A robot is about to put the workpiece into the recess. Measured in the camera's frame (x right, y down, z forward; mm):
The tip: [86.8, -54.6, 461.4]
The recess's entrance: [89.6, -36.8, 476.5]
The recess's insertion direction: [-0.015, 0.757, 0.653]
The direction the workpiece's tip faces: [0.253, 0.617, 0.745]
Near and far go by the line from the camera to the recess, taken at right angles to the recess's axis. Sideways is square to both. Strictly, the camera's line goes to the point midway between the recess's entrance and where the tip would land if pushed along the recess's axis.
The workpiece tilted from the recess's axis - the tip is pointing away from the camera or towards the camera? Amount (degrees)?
away, 13°
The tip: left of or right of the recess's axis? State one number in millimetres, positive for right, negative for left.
-3.0
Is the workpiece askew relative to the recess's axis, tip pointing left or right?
right
